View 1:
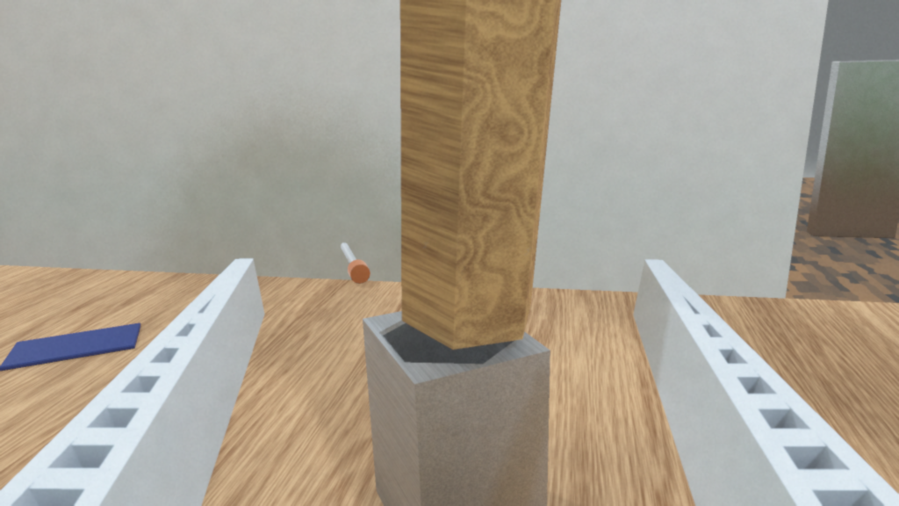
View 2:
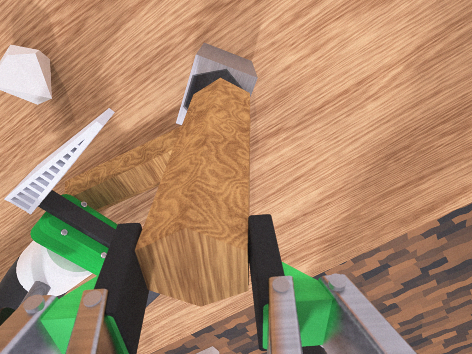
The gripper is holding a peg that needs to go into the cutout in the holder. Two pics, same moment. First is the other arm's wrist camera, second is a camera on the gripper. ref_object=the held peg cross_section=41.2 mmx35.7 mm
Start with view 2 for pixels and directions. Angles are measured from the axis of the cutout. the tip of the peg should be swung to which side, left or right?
left
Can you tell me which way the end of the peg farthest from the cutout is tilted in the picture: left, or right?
Left
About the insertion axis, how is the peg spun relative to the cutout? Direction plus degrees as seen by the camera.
CCW 22°
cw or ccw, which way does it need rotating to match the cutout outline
cw
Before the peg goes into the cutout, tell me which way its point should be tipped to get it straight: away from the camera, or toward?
Away
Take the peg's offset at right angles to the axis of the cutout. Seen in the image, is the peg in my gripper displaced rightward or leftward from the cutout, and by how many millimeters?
Rightward, 5.2 mm
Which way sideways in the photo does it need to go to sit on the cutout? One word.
left
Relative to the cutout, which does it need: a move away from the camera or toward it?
toward
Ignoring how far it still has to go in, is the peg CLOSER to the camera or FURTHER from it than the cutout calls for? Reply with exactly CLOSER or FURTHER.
FURTHER
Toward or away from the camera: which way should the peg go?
Toward the camera
